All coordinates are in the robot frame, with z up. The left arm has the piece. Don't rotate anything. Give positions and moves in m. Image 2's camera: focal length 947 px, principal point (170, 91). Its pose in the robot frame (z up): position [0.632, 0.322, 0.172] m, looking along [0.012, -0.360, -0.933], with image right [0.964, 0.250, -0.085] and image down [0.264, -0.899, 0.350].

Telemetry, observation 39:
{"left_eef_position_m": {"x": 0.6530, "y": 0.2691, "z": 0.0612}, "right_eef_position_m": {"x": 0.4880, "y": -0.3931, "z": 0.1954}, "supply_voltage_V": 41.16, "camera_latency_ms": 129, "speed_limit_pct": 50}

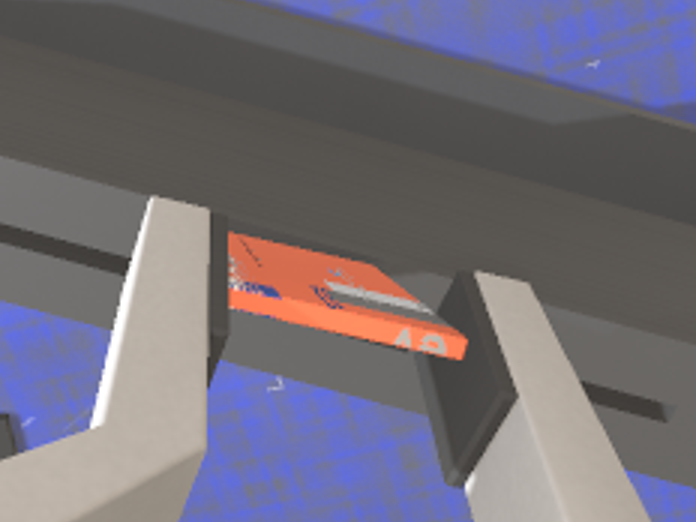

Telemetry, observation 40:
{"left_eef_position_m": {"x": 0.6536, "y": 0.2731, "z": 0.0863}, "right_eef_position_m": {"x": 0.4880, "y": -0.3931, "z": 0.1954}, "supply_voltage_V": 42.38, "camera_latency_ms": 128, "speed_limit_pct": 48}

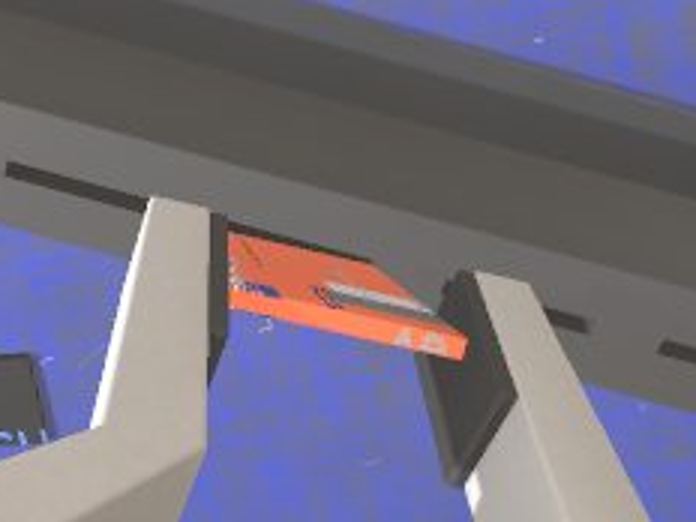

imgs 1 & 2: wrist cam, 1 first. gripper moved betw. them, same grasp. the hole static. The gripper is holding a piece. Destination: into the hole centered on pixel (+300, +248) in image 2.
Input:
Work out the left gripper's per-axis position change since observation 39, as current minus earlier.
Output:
{"x": 0.0006, "y": 0.0040, "z": 0.0251}
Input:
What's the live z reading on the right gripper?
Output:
0.1954 m
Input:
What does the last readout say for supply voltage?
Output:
42.38 V
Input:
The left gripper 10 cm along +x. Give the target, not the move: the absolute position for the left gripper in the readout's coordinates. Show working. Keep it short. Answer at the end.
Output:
Now at {"x": 0.6536, "y": 0.2731, "z": 0.0863}
Move by {"x": 0.1000, "y": 0.0000, "z": 0.0000}
x: 0.6536 + 0.1000 = 0.7536
y: 0.2731 + 0.0000 = 0.2731
z: 0.0863 + 0.0000 = 0.0863
Answer: {"x": 0.7536, "y": 0.2731, "z": 0.0863}
